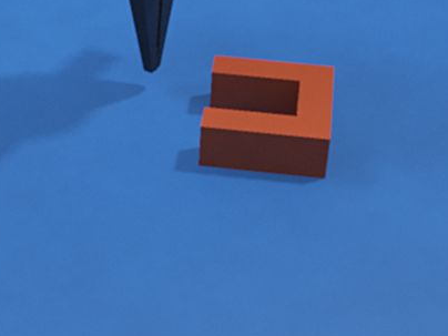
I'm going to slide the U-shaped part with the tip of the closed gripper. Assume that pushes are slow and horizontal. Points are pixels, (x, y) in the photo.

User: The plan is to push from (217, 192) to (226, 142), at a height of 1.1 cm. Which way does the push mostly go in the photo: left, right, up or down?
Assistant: up

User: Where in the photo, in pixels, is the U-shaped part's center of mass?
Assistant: (277, 115)

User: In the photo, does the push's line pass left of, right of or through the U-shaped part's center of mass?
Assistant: Left of it

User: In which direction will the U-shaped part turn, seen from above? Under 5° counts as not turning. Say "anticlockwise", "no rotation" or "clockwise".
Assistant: clockwise
